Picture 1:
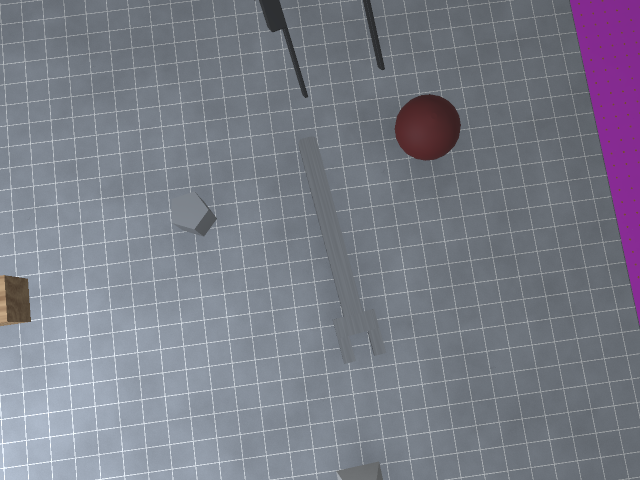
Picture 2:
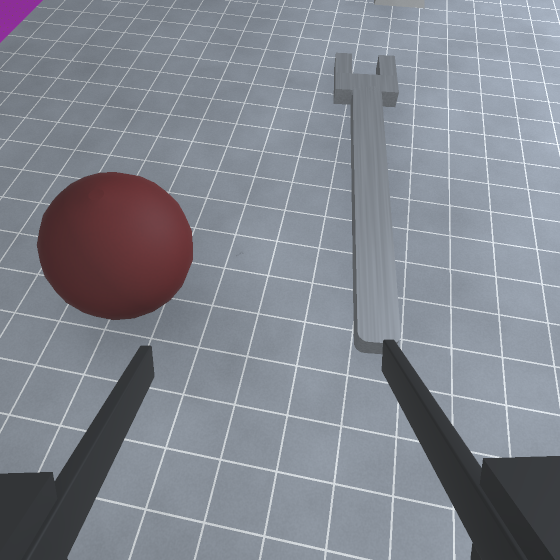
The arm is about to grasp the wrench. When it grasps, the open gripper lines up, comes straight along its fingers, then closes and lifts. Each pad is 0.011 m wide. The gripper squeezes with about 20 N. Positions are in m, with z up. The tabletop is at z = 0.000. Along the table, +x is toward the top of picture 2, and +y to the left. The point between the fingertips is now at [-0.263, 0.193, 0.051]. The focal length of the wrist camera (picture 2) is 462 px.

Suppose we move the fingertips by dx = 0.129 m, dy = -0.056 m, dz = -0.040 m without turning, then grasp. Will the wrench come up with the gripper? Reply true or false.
true

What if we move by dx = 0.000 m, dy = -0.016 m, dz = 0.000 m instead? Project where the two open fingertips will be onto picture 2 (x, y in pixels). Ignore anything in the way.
[205, 360] and [431, 354]

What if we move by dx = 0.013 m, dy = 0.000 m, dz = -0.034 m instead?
[177, 366] and [360, 362]
